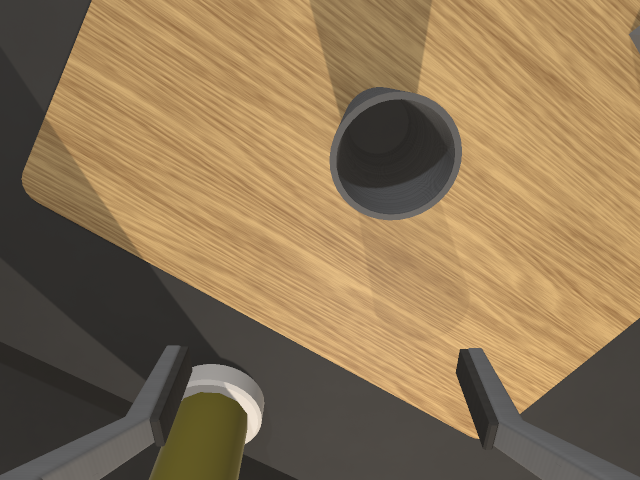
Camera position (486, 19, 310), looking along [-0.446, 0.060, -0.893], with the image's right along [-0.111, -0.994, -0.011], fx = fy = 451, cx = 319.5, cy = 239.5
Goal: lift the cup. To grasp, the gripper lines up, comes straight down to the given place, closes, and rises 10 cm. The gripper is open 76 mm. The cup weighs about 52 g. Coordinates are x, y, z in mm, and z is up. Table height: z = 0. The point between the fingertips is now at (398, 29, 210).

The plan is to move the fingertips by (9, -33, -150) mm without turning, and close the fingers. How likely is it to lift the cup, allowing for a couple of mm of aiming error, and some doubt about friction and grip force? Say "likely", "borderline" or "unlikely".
likely

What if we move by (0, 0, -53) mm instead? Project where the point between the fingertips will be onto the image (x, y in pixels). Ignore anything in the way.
(324, 266)

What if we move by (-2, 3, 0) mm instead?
(313, 365)
